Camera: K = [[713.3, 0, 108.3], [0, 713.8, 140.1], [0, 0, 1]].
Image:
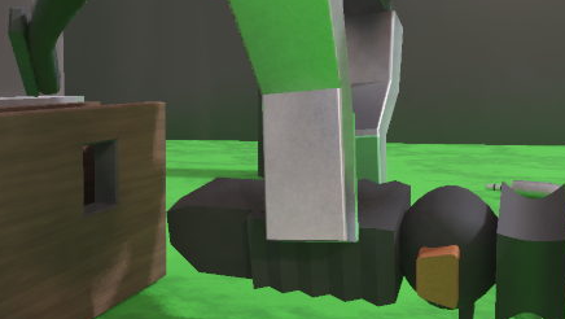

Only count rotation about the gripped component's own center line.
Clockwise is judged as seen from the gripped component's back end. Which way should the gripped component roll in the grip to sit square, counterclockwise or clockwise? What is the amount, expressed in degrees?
Clockwise, 28°
